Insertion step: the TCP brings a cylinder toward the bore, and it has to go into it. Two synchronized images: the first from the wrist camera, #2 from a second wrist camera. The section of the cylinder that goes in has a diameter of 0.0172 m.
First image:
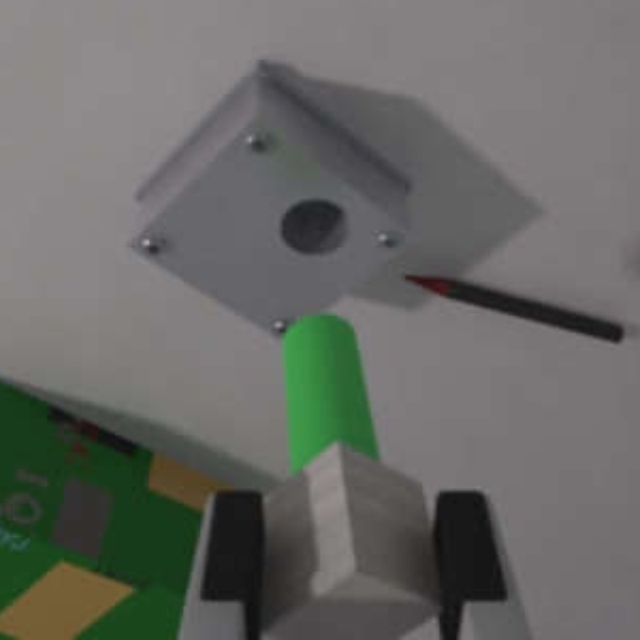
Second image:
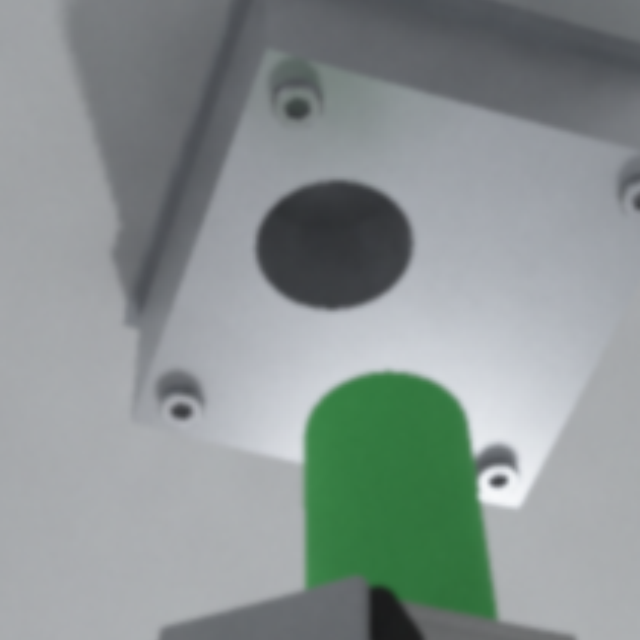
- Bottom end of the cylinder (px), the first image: [319, 341]
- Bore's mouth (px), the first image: [315, 228]
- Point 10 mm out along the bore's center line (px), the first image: [316, 251]
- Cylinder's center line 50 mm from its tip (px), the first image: [349, 568]
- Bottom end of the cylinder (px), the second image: [386, 437]
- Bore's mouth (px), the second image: [334, 247]
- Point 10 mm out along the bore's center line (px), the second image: [338, 294]
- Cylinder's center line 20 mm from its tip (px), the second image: [397, 566]
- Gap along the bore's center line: 37 mm
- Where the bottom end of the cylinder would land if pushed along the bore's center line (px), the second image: [364, 237]
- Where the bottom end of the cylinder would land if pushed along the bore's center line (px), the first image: [314, 239]

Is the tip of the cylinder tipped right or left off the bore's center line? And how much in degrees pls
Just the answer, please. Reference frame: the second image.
Right, 1°

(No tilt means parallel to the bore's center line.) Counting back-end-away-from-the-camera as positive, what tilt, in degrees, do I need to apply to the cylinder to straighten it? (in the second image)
3 degrees

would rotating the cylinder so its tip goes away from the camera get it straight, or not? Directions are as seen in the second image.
no

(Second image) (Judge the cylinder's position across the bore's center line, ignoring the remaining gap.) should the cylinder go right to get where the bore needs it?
no

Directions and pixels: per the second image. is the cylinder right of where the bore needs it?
yes
